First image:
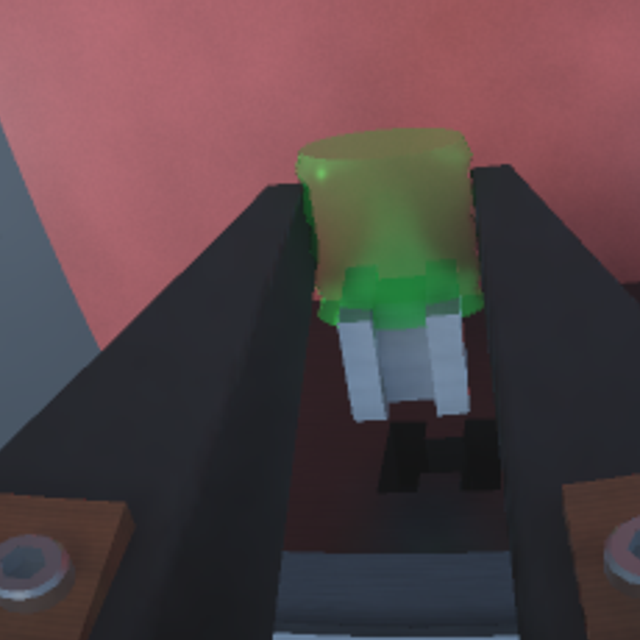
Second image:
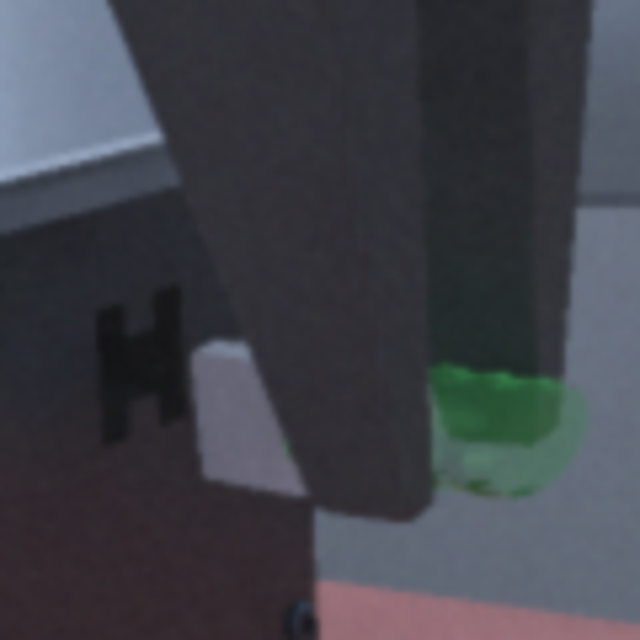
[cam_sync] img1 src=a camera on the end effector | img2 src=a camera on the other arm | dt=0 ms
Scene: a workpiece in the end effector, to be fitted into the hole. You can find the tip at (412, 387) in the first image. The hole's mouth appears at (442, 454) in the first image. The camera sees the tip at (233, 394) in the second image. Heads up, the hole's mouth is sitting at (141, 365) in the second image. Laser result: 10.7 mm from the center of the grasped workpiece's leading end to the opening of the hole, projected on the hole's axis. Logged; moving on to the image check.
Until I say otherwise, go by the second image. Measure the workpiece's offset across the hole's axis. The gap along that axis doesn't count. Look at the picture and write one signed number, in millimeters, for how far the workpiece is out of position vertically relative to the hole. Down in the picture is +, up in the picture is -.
+2 mm
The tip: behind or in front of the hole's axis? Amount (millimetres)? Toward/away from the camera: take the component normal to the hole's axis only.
4 mm behind
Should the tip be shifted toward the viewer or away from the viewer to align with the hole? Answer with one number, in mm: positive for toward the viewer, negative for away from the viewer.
+4
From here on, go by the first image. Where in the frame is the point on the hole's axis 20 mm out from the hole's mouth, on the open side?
(428, 345)
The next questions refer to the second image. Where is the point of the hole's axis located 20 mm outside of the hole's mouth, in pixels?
(282, 385)
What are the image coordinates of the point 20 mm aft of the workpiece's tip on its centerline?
(382, 417)
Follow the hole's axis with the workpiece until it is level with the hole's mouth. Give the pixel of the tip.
(160, 383)
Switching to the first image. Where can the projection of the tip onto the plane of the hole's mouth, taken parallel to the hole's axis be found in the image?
(420, 442)
